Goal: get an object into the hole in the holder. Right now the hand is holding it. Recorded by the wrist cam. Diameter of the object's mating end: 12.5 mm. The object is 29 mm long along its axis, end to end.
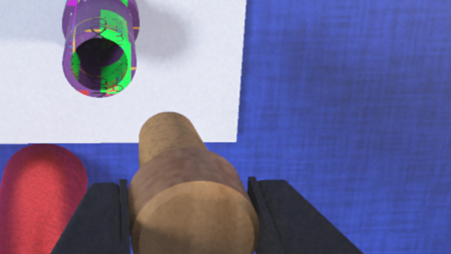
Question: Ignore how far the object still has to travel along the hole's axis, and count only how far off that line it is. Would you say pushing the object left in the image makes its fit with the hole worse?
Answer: No
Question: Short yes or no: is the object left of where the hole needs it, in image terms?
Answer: No
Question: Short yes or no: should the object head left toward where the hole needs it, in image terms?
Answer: Yes
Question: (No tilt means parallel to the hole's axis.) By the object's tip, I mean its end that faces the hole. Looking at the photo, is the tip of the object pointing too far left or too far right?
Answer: It's pointing too far left.
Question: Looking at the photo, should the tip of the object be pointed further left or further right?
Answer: It should be pointed further right.
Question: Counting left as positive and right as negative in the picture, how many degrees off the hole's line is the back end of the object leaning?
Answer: -3°
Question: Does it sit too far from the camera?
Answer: No.
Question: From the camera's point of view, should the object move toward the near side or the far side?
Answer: Toward the far side.
